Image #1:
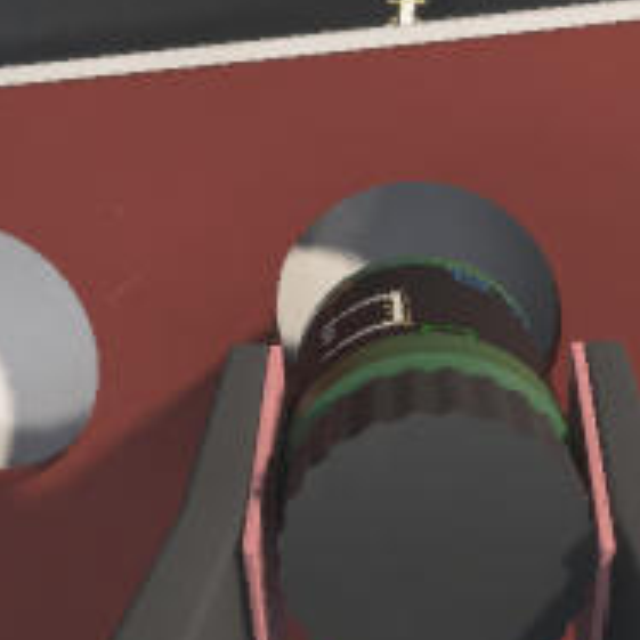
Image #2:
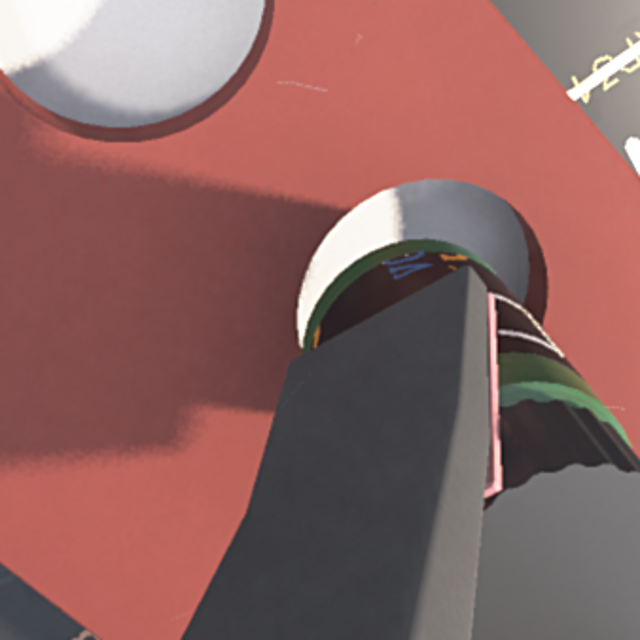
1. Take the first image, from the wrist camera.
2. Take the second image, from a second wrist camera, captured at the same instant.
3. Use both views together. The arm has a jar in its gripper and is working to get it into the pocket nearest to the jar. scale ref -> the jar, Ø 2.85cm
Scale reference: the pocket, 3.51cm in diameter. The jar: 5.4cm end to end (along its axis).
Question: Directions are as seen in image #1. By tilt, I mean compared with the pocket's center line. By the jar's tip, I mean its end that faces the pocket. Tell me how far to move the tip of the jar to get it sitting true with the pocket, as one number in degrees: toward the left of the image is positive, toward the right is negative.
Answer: -2°

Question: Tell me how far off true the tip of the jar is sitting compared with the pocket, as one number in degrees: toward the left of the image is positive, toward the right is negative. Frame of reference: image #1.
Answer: 2°

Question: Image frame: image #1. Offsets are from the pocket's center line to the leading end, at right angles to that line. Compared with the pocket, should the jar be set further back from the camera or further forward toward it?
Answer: Further forward

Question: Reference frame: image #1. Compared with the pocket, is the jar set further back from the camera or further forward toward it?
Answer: Further back
